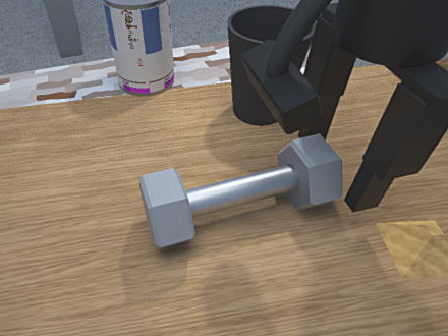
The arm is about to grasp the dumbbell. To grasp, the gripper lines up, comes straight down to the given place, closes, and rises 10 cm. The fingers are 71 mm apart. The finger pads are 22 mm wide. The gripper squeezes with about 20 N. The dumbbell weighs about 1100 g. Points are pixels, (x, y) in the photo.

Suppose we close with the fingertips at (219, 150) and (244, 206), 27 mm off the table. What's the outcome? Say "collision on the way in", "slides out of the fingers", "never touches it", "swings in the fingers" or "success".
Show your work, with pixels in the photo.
Way in: clear.
The fingers overlap it by 14 mm from their tips.
Width at the pads: 23 mm
Once gripped, the pads press on it head-on.
Weight: about 1100 g
Center of mass: (240, 190), 2 mm horizontally from the middle of where it's gripped
The pads can hold that.
Answer: success
